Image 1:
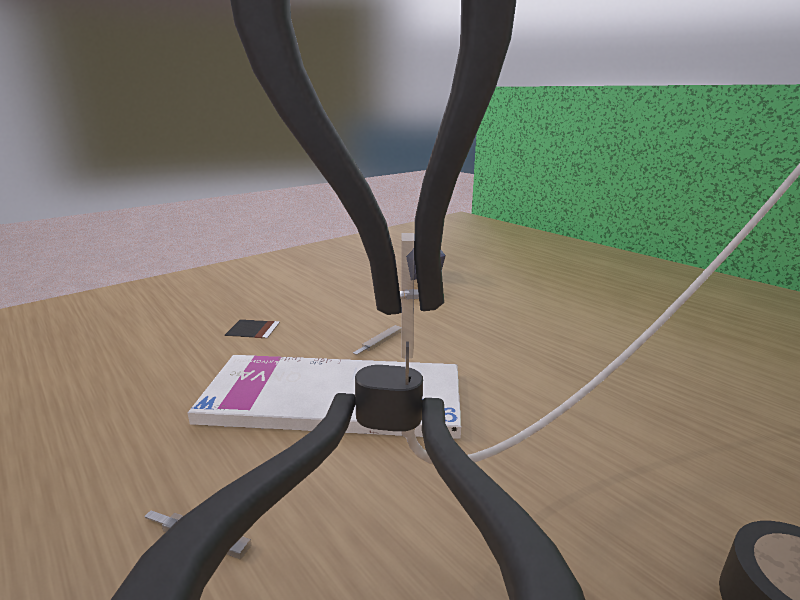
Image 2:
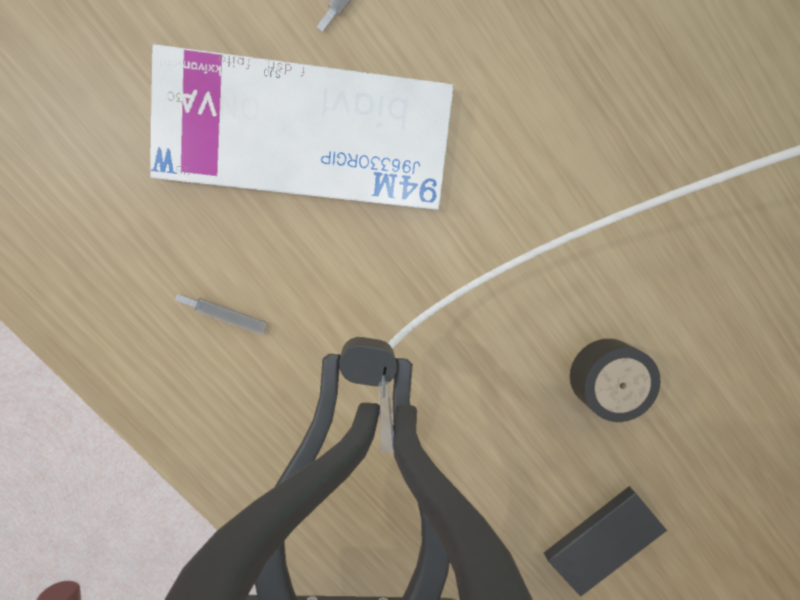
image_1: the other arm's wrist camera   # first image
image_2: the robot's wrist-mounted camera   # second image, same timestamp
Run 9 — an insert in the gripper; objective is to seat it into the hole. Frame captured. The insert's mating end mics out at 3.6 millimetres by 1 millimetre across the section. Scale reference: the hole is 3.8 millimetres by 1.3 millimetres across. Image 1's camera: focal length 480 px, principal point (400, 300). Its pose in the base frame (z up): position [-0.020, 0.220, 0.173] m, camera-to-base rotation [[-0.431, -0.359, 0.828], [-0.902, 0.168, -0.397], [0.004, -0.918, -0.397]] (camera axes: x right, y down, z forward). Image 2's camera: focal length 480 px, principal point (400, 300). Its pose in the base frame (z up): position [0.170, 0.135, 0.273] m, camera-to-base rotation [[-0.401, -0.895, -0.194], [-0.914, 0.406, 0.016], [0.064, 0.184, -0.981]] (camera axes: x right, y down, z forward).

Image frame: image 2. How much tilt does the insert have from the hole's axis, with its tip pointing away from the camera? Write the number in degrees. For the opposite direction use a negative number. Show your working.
If it were straight, the insert would be seen about 18° from end-on
It's seen about 22° from end-on
Its tail end leans 22 - 18 = 4° away from the camera, so its tip points towards the camera
Final answer: -4

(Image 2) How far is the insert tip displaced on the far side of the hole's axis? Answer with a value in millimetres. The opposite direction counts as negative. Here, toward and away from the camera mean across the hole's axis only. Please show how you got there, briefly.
Image 2: tip at (383, 379), hole at (384, 371)
Image 1: tip at (407, 382), hole at (408, 379)
Let g be the gap along the axis, d the offset away from image 2's camera, and s the offset to the right in image 2
s ≈ -1.1 mm
In image 2 it looks 3.2 mm out along the axis: 0.29 g + 0.96 d + 0.01 s = 3.2
In image 1 it looks -0.9 mm out along the axis: 0.86 g - 0.5 d + 0.09 s = -0.9
Solving: g = 0.9 mm, d = 3.1 mm
Final answer: 3.1

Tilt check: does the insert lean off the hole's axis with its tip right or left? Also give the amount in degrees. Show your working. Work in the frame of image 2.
Tip at (383, 379)
50 mm back along its center line: (386, 438)
If it were straight, that would be at (389, 428)
The difference has a component of 3.5 px left
At about 3.18 px/mm, that's 3.5 / 3.18 = 1.1 mm
Its tail end leans asin(1.1 / 50) = 1° that way, so its tip points right
Final answer: 1° right

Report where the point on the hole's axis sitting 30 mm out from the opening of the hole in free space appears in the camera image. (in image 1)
(410, 298)

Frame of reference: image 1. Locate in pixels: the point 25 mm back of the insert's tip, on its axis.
(407, 316)

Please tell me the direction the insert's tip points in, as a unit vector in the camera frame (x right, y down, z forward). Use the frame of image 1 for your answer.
[0.00, 0.90, 0.43]

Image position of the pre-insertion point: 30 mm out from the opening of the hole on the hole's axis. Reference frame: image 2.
(388, 395)

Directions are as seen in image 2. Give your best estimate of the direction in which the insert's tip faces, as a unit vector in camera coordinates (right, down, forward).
[-0.06, -0.21, 0.97]

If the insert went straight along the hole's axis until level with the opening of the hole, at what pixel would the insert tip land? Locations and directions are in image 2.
(383, 378)

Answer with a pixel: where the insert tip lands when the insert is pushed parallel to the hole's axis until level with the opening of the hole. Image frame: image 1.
(407, 384)

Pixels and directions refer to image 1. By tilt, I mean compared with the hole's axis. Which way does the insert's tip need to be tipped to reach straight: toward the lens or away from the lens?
Toward the lens, by 4°.

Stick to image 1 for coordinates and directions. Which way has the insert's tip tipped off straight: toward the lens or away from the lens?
Away from the lens, by 4°.

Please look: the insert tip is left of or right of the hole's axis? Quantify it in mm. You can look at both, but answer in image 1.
0.5 mm left

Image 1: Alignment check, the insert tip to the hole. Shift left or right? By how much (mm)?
0.5 mm right
